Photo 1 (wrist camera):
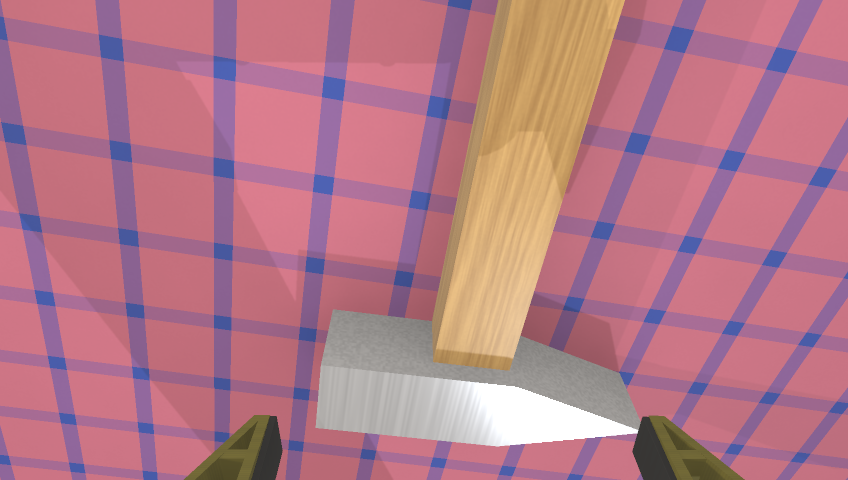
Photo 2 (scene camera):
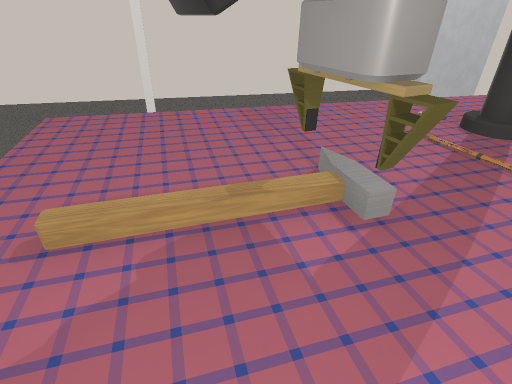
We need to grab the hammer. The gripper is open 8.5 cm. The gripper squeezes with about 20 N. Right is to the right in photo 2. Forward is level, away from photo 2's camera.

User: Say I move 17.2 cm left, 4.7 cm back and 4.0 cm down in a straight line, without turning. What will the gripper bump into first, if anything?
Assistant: Nothing
